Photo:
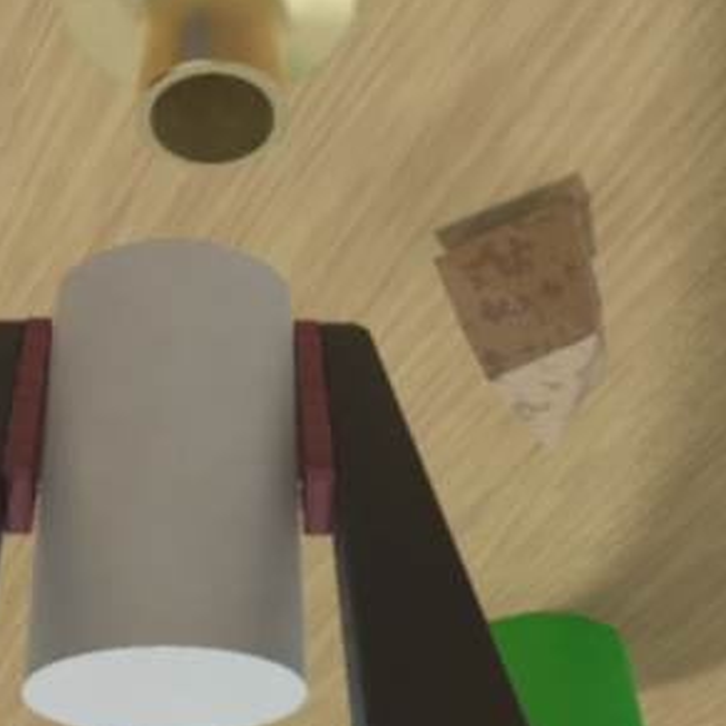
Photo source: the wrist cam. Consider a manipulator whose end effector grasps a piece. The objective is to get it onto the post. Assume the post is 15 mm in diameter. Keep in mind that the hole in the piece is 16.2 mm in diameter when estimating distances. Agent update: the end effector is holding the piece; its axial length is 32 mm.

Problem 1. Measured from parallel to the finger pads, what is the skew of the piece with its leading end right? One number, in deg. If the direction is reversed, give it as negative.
0

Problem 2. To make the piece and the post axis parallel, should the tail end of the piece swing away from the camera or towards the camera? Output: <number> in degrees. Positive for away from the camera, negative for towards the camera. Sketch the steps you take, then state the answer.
If it were straight, the piece would be seen about 50° from end-on
It's seen about 59° from end-on
Its tail end leans 59 - 50 = 9° away from the camera, so its leading end points towards the camera
Final answer: -9

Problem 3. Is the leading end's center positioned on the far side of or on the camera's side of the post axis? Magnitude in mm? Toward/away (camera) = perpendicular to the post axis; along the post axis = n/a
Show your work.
Leading end at (173, 301), post at (212, 119)
Gap along the axis ≈ 23.6 mm
Pushed straight on, it lands at (176, 112)
Its miss has a component of 7.6 px towards the camera
Scale that way ≈ 7.51 px/mm
Offset = 7.6 / 7.51 = 1.0 mm
Final answer: camera's side, 1.0 mm

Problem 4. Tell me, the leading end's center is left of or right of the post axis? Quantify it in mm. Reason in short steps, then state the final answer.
Leading end at (173, 301), post at (212, 119)
Gap along the axis ≈ 23.6 mm
Pushed straight on, it lands at (176, 112)
Its miss has a component of 35.5 px left
Scale that way ≈ 10.27 px/mm
Offset = 35.5 / 10.27 = 3.5 mm
Final answer: left, 3.5 mm
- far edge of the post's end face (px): (211, 173)
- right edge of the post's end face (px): (288, 119)
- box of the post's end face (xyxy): [135, 61, 288, 173]
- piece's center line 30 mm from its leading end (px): (165, 667)
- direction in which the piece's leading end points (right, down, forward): [-0.01, -0.76, 0.65]
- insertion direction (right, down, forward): [-0.03, -0.65, 0.76]
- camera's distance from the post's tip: 14.2 cm
